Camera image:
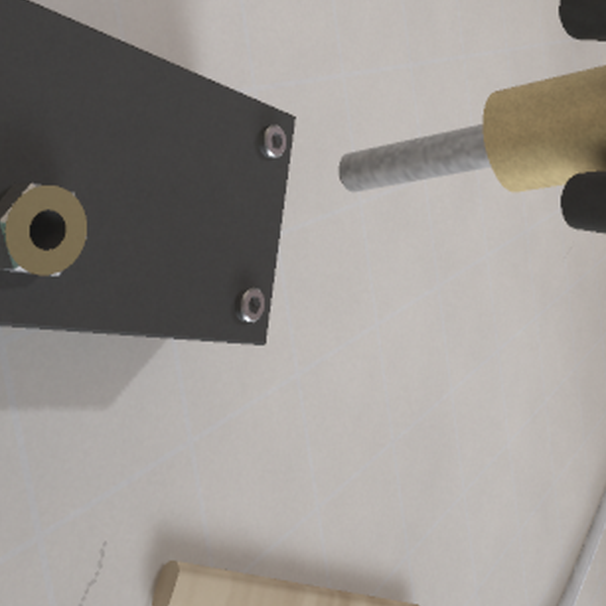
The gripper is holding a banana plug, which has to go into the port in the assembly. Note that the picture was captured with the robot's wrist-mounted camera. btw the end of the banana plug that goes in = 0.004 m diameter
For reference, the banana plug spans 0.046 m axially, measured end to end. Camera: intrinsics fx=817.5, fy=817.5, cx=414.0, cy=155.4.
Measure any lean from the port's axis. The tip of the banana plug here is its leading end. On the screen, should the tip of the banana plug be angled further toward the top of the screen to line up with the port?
Yes
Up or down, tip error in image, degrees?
Down 8°
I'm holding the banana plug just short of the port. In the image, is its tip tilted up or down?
Down
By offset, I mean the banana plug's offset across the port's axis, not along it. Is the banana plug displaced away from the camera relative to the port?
Yes
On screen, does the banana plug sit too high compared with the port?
Yes
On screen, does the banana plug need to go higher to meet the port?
No
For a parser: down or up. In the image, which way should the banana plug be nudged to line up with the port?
down
